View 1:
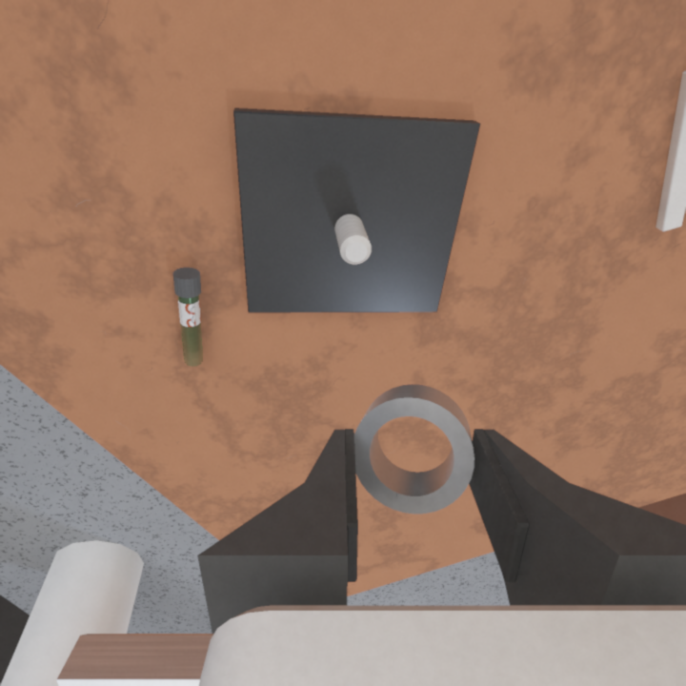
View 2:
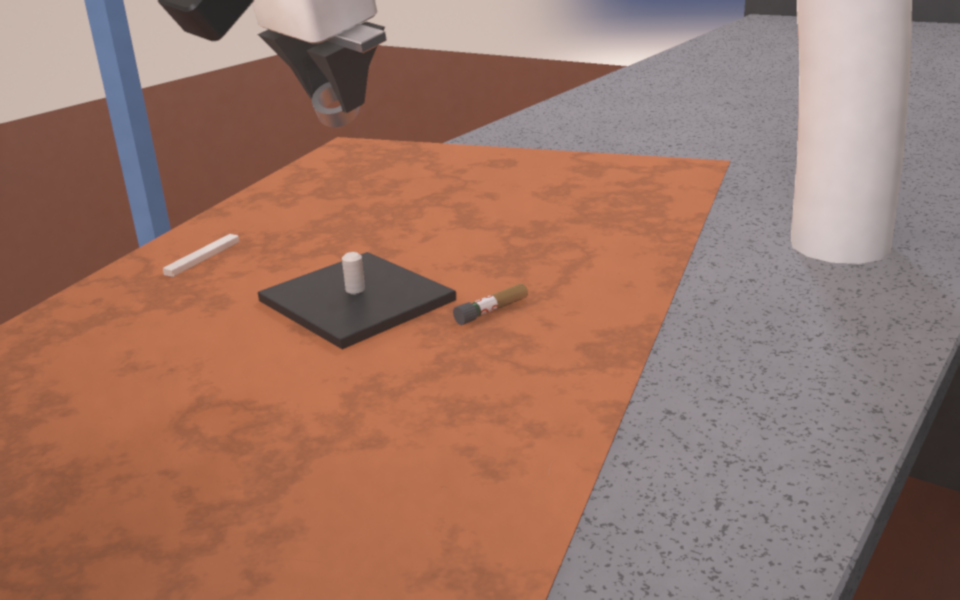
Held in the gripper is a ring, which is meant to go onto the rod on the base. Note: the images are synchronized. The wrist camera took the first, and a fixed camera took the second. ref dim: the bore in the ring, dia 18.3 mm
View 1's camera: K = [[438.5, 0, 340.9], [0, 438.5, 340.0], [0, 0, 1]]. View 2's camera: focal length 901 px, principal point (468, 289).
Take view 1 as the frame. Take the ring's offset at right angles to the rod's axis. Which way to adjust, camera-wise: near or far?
Near.
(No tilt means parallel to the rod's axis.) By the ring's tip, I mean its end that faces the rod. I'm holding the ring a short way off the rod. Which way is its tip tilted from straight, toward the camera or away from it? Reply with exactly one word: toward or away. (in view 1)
away
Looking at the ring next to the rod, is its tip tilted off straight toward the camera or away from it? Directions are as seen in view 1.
Its tip is tilted off away from the camera.
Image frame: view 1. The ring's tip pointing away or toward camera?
away
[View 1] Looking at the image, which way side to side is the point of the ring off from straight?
Right
